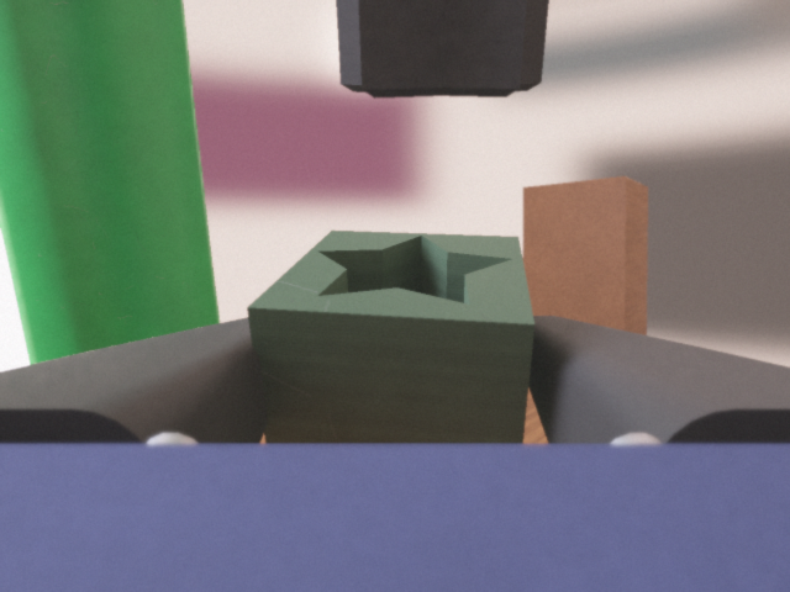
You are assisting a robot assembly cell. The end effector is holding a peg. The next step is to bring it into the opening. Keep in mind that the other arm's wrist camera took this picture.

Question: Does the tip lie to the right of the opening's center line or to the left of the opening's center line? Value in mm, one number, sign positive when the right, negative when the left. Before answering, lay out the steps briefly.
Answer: Tip at [439, 93], opening at [407, 265]
Gap along the axis ≈ 27.9 mm
Pushed straight in, it lands at [437, 260]
Its miss has a component of 29.4 px to the right
Scale that way ≈ 5.67 px/mm
Offset = 29.4 / 5.67 = 5.2 mm
So: +5.2
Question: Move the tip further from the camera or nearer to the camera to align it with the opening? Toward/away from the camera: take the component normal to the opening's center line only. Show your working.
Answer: Tip at [439, 93], opening at [407, 265]
Gap along the axis ≈ 27.9 mm
Pushed straight in, it lands at [437, 260]
Its miss has a component of 5.0 px further from the camera
Scale that way ≈ 1.84 px/mm
Offset = 5.0 / 1.84 = 2.7 mm
So: nearer
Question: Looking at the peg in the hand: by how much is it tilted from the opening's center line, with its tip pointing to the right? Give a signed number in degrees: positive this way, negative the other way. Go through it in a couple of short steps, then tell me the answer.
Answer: Tip at [439, 93]
10 mm back along its center line: [440, 21]
If it were straight, that would be at [440, 21]
The difference has a component of 0.2 px to the right
At about 6.67 px/mm, that's 0.2 / 6.67 = 0.0 mm
Its rear end leans asin(0.0 / 10) = 0° that way
So: 0
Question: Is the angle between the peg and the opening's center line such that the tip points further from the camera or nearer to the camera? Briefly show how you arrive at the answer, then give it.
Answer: Tip at [439, 93]
10 mm back along its center line: [440, 21]
If it were straight, that would be at [440, 21]
The difference has a component of 0.3 px nearer to the camera
At about 0.82 px/mm, that's 0.3 / 0.82 = 0.4 mm
Its rear end leans asin(0.4 / 10) = 2° that way, so its tip points further from the camera
So: further
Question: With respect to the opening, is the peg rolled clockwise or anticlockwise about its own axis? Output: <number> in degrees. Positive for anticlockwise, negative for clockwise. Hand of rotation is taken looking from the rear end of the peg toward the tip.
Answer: +6
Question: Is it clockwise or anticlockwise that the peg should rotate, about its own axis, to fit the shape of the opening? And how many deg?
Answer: 6° clockwise
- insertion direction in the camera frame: [0.01, 0.93, 0.37]
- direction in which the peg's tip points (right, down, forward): [0.01, 0.91, 0.41]
